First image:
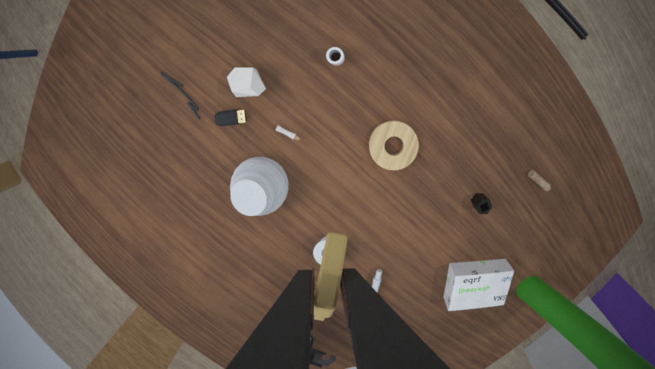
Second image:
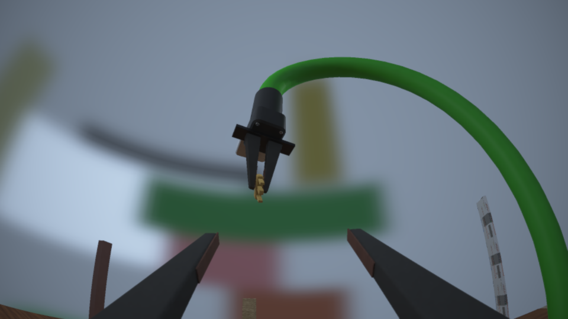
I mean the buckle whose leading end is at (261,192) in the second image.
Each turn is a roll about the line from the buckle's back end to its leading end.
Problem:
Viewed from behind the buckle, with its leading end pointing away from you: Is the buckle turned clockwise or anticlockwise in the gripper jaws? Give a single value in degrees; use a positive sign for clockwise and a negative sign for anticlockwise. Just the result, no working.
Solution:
12
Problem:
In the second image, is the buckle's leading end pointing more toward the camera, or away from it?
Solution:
Toward
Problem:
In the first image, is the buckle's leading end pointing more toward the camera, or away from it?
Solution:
Away
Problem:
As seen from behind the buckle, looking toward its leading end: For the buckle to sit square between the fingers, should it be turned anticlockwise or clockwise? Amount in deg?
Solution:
12 degrees anticlockwise
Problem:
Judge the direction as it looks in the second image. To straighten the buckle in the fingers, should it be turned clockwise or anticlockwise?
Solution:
Clockwise
